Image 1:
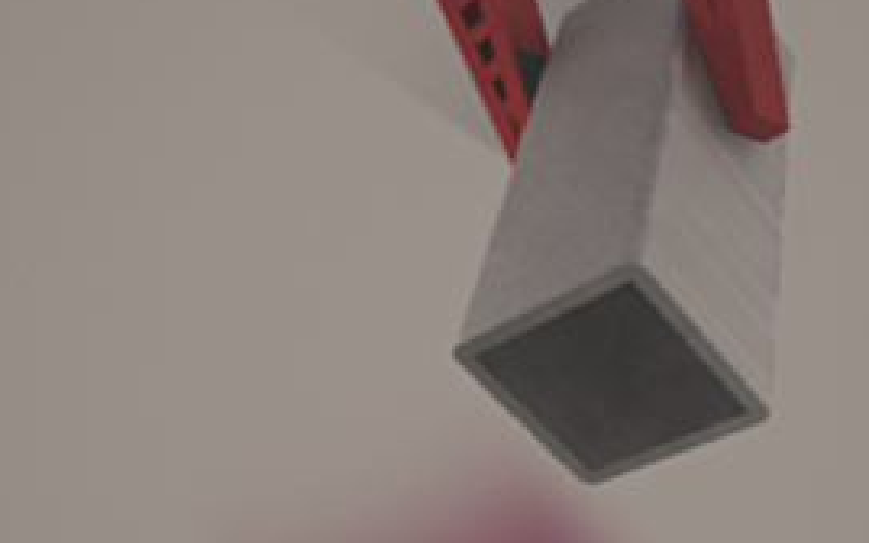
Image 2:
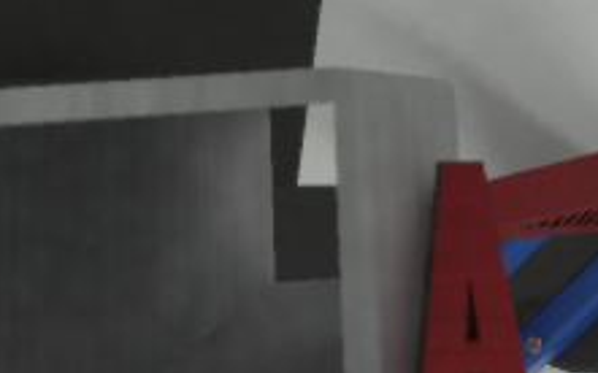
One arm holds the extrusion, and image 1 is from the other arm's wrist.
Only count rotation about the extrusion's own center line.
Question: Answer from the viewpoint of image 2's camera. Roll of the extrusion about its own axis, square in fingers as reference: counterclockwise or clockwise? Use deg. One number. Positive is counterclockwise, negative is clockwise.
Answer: 4
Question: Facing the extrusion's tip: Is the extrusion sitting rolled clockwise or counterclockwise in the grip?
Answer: Clockwise
